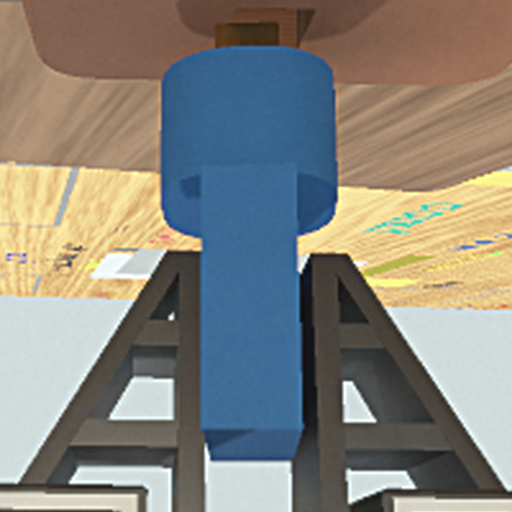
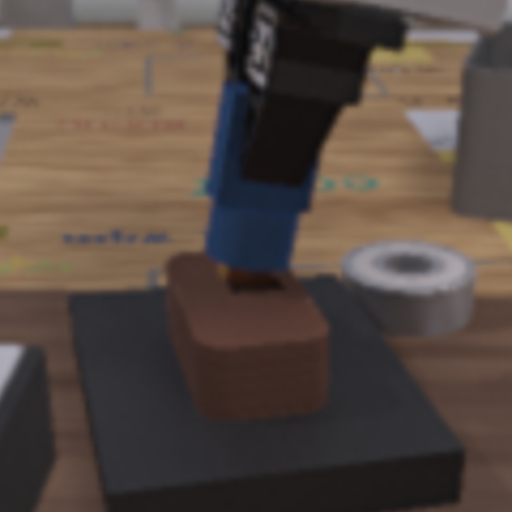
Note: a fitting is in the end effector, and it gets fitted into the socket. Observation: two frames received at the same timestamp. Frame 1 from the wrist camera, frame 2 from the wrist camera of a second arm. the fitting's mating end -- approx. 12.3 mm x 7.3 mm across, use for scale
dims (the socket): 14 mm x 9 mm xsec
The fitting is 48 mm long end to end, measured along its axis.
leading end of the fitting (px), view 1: (246, 49)
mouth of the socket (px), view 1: (267, 30)
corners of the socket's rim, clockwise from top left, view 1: (235, 7), (316, 8), (296, 51), (224, 49)
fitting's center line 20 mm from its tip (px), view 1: (248, 205)
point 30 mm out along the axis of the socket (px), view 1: (265, 284)
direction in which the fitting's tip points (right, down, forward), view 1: [0.01, -0.97, 0.25]
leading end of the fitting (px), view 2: (243, 278)
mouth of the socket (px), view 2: (255, 285)
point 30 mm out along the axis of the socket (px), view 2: (254, 172)
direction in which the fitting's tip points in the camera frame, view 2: [-0.22, 0.86, 0.47]
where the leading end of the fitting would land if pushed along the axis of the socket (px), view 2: (243, 282)
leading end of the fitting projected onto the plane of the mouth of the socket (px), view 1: (246, 38)

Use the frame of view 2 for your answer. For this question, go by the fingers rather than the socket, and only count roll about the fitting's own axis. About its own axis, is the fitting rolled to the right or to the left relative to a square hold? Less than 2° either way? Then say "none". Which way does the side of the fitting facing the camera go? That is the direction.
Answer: right

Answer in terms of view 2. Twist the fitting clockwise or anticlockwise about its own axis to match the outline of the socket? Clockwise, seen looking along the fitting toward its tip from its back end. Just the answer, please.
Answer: clockwise

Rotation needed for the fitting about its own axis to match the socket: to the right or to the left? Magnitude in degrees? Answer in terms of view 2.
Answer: 6° left

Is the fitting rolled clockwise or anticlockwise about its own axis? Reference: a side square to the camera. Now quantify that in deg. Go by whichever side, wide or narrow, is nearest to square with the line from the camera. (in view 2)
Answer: Unclear from this view: probably between 9° clockwise and 34° anticlockwise. A closer look or another angle would help.

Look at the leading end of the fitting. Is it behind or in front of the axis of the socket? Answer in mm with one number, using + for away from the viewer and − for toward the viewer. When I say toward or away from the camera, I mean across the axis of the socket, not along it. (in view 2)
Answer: 1.6

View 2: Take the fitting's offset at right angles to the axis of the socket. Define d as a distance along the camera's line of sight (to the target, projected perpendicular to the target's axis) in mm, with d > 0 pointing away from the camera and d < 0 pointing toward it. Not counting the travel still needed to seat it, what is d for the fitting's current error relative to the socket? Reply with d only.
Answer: 1.6

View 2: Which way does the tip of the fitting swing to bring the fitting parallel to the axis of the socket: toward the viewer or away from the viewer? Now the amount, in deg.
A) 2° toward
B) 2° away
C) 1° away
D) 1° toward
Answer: B

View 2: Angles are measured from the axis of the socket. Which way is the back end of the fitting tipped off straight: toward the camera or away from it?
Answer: The back end is tipped away from the camera.

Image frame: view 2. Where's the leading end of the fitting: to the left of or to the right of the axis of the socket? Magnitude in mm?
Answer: 3.2 mm left

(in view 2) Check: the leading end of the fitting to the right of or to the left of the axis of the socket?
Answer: left

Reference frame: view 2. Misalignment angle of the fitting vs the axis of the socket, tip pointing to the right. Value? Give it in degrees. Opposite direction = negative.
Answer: -11

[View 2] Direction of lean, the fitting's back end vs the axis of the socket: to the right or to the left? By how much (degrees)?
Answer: 11° right

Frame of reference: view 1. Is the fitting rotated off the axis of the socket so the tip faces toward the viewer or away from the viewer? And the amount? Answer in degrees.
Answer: 11° away

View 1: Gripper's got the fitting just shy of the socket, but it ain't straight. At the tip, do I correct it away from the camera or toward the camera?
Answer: Toward
